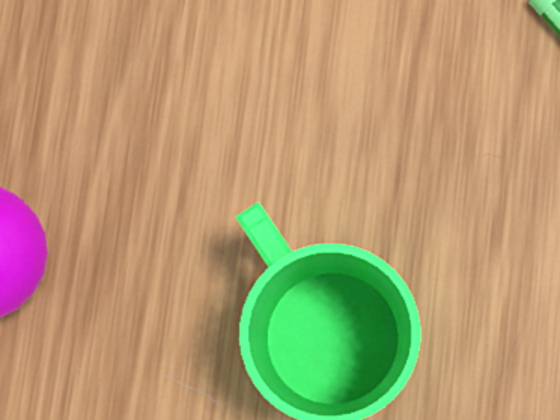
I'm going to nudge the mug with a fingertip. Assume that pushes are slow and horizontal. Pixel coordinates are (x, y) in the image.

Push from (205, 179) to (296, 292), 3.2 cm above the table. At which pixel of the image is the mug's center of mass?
(324, 324)

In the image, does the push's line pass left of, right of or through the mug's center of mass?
Through it

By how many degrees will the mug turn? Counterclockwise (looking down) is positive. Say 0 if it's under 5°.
0
